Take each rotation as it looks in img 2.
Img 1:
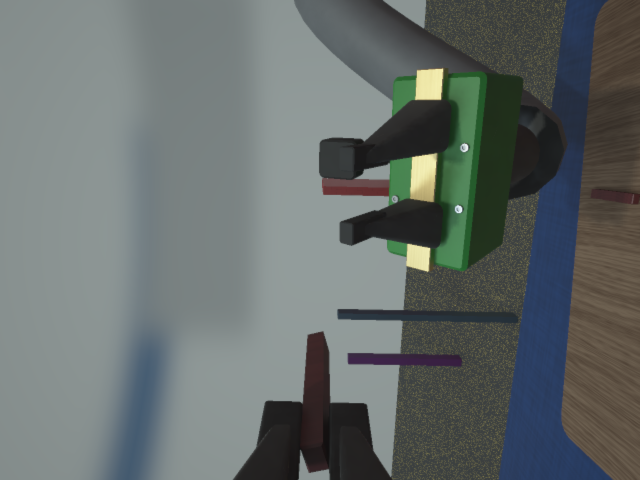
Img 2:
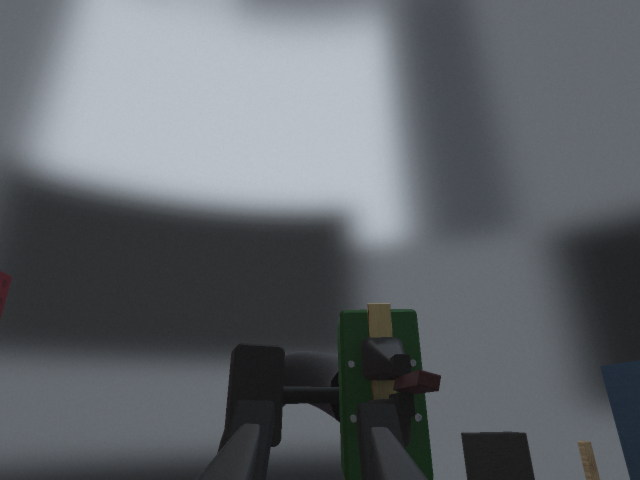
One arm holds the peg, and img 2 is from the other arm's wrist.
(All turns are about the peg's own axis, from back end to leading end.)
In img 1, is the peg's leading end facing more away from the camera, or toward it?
away
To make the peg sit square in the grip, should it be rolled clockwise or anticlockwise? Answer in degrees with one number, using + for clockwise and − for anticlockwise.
-16
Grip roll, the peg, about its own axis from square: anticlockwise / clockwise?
clockwise
